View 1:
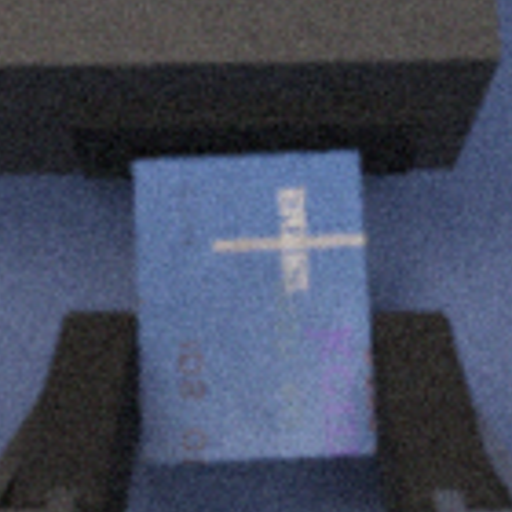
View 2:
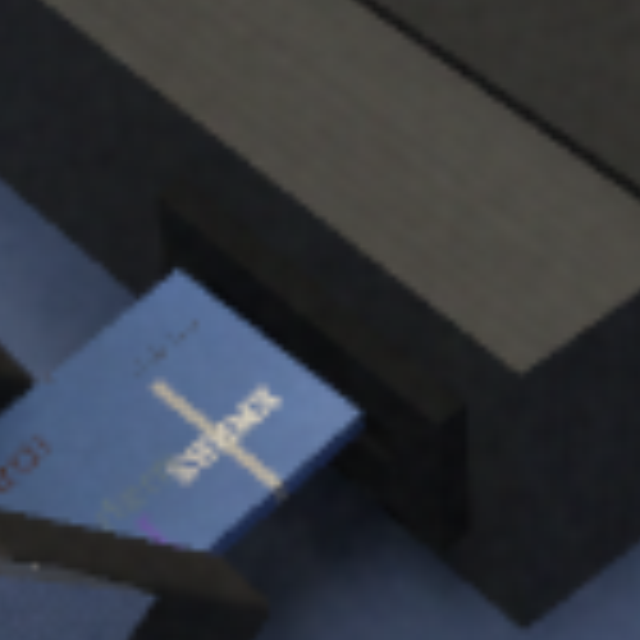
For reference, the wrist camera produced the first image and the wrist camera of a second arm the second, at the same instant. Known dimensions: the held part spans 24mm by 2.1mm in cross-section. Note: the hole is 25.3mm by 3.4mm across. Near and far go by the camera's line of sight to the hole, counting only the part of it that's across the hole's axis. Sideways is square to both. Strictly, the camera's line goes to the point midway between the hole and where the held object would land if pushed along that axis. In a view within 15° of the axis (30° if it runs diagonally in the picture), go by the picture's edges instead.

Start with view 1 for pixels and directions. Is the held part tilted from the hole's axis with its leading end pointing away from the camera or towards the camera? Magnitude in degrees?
Towards, 8.9 deg

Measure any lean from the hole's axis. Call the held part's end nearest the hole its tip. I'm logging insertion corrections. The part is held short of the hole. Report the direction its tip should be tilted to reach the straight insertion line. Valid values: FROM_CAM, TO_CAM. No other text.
FROM_CAM

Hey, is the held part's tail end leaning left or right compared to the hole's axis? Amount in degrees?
Right, 1.9 deg

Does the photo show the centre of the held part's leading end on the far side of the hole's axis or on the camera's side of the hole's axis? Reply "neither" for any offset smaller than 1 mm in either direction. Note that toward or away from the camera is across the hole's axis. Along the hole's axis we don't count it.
Camera's side

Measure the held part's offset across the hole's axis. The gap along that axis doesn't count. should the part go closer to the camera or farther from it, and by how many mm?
farther from the camera, 5 mm

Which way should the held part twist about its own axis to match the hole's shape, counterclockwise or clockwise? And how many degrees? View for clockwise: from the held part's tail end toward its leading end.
0.0 deg

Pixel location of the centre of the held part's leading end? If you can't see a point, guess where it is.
[246, 157]

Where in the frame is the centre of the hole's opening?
[246, 152]

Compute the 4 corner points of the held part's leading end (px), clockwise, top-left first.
[134, 160], [358, 150], [356, 155], [135, 164]

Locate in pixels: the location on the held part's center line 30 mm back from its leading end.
[259, 440]

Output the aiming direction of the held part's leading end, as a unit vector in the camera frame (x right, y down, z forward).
[-0.05, -0.99, 0.16]

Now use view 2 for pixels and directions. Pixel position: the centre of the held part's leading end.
[270, 345]

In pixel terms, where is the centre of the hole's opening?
[295, 368]

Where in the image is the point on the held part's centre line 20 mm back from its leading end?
[93, 495]

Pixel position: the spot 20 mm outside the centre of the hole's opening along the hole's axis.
[111, 490]

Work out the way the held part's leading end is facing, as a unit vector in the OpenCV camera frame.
[0.70, -0.56, 0.44]

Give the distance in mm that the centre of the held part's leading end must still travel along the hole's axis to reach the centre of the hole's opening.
2 mm

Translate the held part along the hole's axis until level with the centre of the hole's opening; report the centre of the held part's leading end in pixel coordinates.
[291, 331]

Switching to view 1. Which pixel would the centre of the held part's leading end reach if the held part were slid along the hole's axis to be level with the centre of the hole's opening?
[246, 137]

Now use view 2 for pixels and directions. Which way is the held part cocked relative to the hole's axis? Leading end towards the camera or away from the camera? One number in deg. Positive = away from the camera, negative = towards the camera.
-6.0

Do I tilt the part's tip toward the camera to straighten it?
No.
